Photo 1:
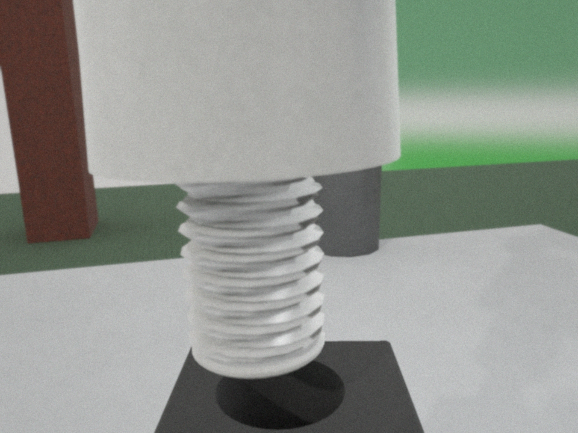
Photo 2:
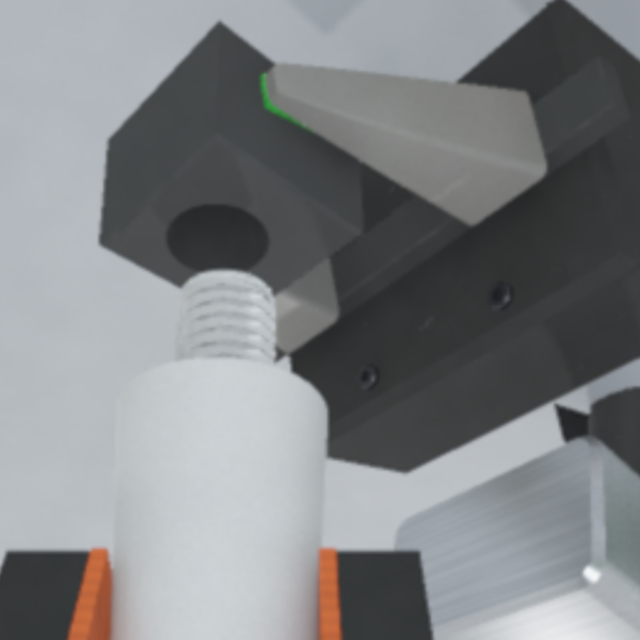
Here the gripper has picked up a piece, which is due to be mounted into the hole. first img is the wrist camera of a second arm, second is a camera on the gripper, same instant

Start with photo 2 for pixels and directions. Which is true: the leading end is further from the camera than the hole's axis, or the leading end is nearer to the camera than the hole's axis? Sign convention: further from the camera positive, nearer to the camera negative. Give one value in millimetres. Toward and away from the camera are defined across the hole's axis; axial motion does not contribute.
+4.2
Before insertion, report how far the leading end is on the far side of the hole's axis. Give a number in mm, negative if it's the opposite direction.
+4.2
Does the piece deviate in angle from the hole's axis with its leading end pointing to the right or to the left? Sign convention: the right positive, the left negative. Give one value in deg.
+1
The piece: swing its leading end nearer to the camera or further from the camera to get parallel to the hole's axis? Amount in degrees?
Further, 1 degree
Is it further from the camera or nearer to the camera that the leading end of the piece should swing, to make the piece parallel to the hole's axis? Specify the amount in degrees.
Further, 1 degree
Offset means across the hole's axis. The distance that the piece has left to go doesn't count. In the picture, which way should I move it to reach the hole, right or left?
left
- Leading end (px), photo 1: (258, 345)
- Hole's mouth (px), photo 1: (280, 388)
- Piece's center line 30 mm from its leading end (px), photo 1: (243, 81)
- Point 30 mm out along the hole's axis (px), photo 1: (274, 155)
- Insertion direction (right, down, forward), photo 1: [0.02, 0.97, 0.23]
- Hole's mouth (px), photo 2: (217, 241)
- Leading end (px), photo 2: (227, 299)
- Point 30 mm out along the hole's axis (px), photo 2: (214, 399)
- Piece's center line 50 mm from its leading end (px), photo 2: (217, 588)
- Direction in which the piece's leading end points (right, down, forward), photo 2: [0.00, -0.92, 0.40]
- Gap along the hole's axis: 8.1 mm
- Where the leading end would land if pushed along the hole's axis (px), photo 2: (227, 259)
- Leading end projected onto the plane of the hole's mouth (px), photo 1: (260, 406)
